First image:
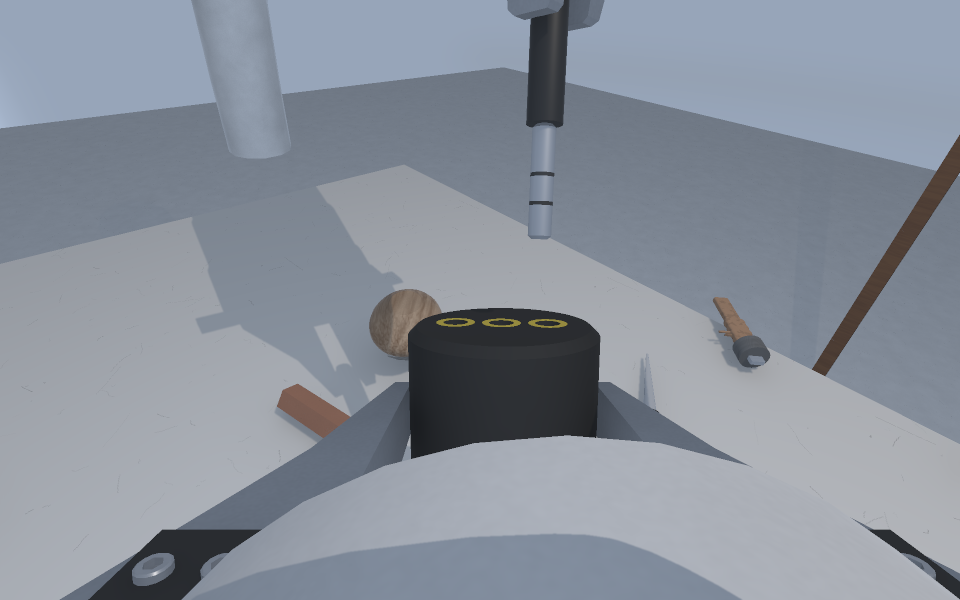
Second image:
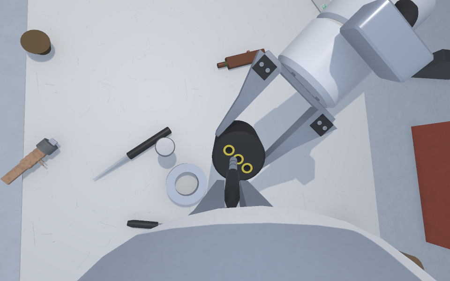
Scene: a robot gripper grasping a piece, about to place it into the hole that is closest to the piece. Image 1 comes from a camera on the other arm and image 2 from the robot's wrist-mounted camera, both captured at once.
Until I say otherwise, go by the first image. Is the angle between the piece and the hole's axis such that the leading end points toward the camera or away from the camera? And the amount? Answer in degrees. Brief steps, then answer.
Leading end at (539, 239)
50 mm back along its center line: (548, 44)
If it were straight, that would be at (542, 41)
The difference has a component of 2.4 px away from the camera
At about 1.46 px/mm, that's 2.4 / 1.46 = 1.6 mm
Its rear end leans asin(1.6 / 50) = 2° that way, so its leading end points toward the camera
=> Toward, 2 degrees

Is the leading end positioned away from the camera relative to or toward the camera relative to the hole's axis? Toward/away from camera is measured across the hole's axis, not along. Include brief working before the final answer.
The first image: leading end at (539, 239), hole at (547, 323)
The second image: leading end at (233, 159), hole at (228, 150)
Let g be the gap along the axis, d the offset away from the first image's camera, and s the offset to the right in the first image
s ≈ -2.8 mm
In the first image it looks 22.8 mm out along the axis: 0.98 g + 0.21 d = 22.8
In the second image it looks 3.8 mm across the axis (right is positive): -0.78 d - 0.62 s = 3.8
Solving: g = 23.8 mm, d = -2.6 mm
=> Toward

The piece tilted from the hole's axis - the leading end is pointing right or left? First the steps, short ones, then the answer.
Leading end at (539, 239)
50 mm back along its center line: (548, 44)
If it were straight, that would be at (542, 41)
The difference has a component of 5.5 px right
At about 3.94 px/mm, that's 5.5 / 3.94 = 1.4 mm
Its rear end leans asin(1.4 / 50) = 2° that way, so its leading end points left
=> Left
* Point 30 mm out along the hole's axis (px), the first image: (550, 216)
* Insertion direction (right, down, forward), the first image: [0.00, 0.99, 0.15]
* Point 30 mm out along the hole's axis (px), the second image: (229, 161)
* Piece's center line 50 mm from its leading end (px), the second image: (232, 187)
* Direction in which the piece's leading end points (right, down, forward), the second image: [0.05, -0.27, 0.96]
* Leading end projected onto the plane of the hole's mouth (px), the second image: (232, 150)
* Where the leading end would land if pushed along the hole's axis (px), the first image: (537, 325)

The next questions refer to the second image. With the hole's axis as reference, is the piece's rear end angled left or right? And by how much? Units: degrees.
Left, 2 degrees

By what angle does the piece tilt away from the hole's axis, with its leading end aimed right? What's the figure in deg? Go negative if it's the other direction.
2

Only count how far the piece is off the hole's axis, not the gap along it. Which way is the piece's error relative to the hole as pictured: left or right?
Right

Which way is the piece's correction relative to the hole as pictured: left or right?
Left
